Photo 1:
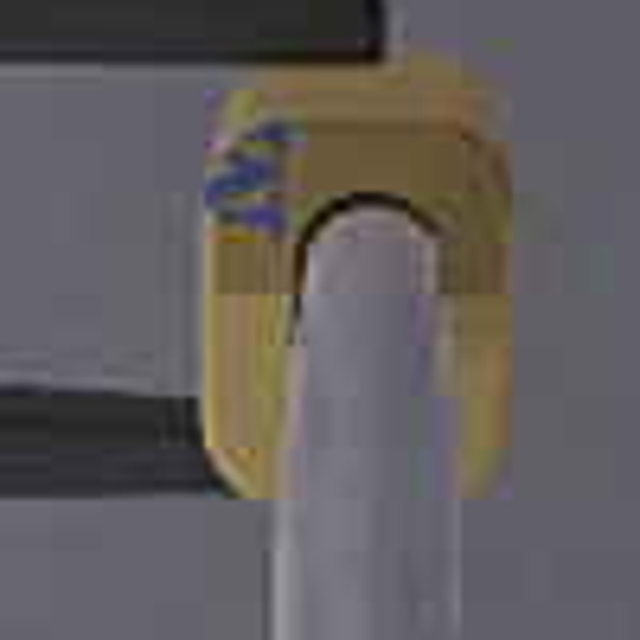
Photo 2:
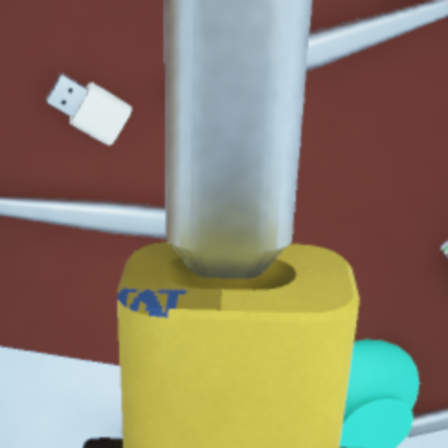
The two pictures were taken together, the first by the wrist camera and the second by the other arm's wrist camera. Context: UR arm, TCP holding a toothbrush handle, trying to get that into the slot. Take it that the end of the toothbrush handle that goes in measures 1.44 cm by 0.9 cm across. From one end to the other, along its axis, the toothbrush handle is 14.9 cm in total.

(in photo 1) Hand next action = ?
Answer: It's lined up and straight, so guide it straight in.
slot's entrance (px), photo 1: (367, 305)
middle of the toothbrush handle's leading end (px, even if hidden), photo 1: (372, 302)
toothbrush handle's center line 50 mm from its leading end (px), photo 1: (368, 502)
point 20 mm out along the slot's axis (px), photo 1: (367, 374)
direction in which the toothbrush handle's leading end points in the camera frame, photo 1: [0.07, -0.34, 0.94]
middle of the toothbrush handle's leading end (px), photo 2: (227, 269)
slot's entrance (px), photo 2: (229, 271)
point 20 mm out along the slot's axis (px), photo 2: (236, 90)
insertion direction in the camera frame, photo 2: [0.00, 0.83, 0.56]
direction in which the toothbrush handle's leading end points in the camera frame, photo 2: [0.01, 0.82, 0.57]
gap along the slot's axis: 0 mm
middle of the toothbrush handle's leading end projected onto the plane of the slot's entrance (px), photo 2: (227, 270)
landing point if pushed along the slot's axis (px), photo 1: (372, 302)
